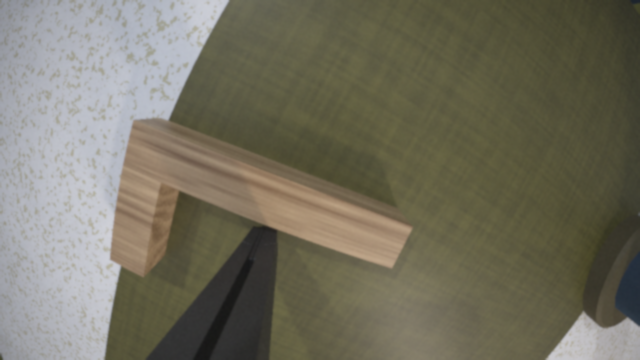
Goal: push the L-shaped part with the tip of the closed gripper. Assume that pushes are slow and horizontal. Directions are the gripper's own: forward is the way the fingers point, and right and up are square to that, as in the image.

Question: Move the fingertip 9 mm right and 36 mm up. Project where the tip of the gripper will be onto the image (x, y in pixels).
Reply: [287, 158]

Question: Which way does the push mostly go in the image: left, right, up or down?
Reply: up

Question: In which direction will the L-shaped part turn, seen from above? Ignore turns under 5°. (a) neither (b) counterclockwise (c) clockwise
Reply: b

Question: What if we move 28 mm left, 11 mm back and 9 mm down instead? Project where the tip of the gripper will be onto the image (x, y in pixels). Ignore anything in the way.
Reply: [199, 263]
